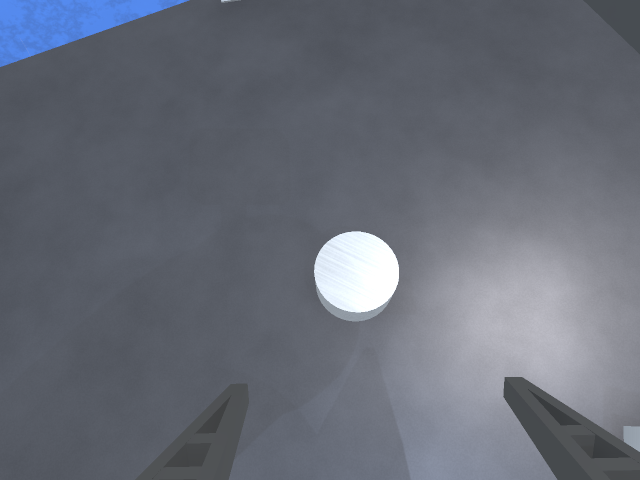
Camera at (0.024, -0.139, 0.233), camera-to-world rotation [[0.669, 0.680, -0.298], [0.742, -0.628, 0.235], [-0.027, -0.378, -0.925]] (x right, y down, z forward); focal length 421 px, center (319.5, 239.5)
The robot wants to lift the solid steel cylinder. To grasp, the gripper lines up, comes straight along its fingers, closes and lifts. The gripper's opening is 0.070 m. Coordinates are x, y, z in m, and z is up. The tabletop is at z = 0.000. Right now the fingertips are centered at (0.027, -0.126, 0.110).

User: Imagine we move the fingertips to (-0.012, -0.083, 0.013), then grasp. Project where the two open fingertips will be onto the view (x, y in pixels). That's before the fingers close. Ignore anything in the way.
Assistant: (298, 286) and (428, 282)

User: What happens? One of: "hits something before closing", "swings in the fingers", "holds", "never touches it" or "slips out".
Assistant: holds
